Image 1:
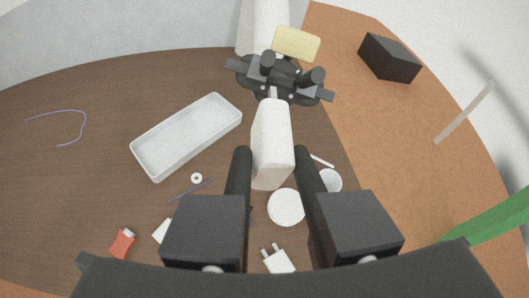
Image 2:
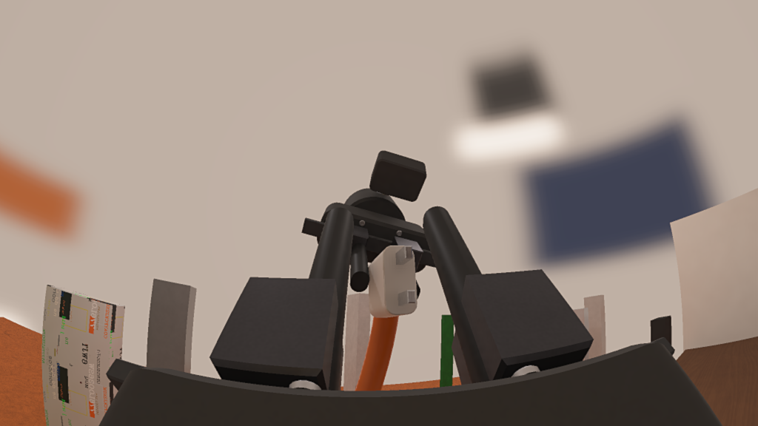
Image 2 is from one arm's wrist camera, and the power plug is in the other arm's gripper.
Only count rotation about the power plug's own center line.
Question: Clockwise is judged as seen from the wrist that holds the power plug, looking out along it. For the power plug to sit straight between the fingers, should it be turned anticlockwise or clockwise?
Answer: anticlockwise
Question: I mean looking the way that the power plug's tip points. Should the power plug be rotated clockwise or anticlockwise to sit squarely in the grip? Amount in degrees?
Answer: 14° anticlockwise
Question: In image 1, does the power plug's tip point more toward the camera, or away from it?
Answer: away
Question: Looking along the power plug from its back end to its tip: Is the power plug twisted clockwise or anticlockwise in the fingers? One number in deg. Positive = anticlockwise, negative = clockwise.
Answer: -14
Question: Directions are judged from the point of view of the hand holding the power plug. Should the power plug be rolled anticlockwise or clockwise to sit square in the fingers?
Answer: anticlockwise
